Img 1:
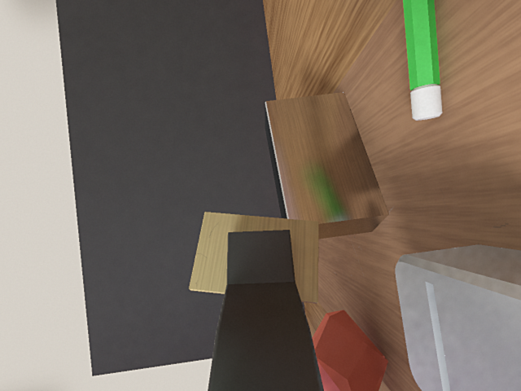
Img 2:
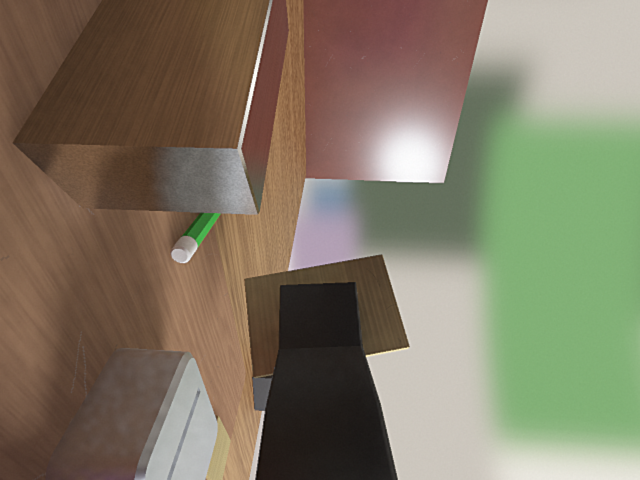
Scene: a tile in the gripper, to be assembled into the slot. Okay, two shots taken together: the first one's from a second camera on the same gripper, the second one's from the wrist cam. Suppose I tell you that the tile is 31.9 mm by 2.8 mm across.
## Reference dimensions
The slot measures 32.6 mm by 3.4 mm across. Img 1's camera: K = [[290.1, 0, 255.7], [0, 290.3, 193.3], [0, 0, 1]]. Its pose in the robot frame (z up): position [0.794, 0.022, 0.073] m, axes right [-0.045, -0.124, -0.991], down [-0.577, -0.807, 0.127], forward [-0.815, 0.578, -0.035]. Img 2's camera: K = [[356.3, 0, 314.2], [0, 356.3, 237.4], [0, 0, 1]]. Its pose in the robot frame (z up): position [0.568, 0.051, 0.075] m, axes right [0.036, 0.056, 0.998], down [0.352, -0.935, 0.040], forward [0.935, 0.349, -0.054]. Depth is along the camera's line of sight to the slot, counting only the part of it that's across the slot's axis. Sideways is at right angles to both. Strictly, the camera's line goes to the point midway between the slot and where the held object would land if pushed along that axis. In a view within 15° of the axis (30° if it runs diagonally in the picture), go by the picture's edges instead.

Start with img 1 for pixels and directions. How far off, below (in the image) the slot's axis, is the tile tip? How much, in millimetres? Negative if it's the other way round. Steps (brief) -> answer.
Tip at (318, 260), slot at (438, 343)
Gap along the axis ≈ 22.1 mm
Pushed straight in, it lands at (372, 252)
Its miss has a component of 96.7 px toward the top of the picture
Scale that way ≈ 3.27 px/mm
Offset = 96.7 / 3.27 = 29.6 mm
Answer: -29.6

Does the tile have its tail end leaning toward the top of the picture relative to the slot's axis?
yes

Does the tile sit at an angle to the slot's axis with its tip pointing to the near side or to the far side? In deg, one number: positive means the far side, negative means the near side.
-2

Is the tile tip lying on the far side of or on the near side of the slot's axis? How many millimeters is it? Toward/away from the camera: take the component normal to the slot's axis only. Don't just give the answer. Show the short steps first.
Img 1: tip at (318, 260), slot at (438, 343)
Img 2: tip at (248, 325), slot at (184, 434)
Let g be the gap along the axis, d the offset away from img 1's camera, and s the offset downward in img 1
s ≈ -29.6 mm
In img 1 it looks 29.5 mm out along the axis: 0.89 g + 0.45 d + 0.08 s = 29.5
In img 2 it looks 12.7 mm out along the axis: 0.94 g - 0.33 d - 0.02 s = 12.7
Solving: g = 22.3 mm, d = 26.8 mm
Answer: 26.8 mm to the far side

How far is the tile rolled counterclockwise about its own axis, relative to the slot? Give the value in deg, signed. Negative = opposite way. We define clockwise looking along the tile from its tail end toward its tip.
25

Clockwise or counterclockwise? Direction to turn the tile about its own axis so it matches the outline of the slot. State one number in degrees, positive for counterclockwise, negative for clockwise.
-25

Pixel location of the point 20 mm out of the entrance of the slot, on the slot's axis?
(366, 354)

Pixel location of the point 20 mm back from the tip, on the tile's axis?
(267, 255)

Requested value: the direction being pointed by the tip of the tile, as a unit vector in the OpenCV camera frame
[0.99, 0.08, -0.08]

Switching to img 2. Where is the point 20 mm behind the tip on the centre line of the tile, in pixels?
(310, 314)

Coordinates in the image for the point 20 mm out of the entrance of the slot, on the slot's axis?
(242, 438)

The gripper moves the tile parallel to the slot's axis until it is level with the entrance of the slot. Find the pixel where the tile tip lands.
(181, 322)

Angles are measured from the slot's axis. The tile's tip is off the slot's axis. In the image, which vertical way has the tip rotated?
Down

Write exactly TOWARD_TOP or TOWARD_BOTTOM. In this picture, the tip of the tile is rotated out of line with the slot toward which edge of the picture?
TOWARD_BOTTOM
